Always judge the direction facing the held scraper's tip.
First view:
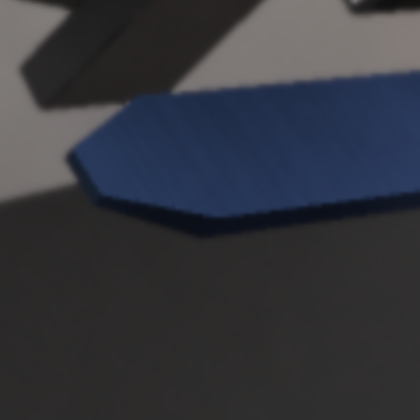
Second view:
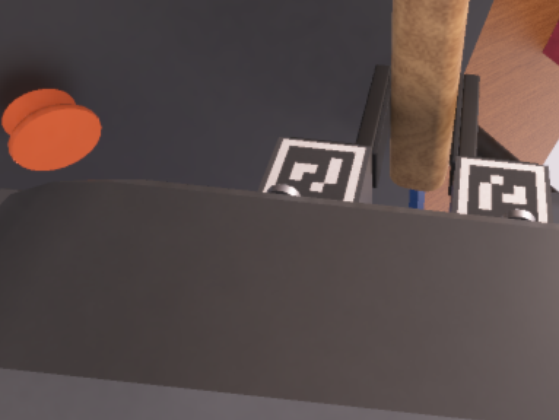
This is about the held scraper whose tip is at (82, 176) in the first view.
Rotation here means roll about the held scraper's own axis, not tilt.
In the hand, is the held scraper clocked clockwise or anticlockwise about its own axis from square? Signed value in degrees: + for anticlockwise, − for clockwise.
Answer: +8
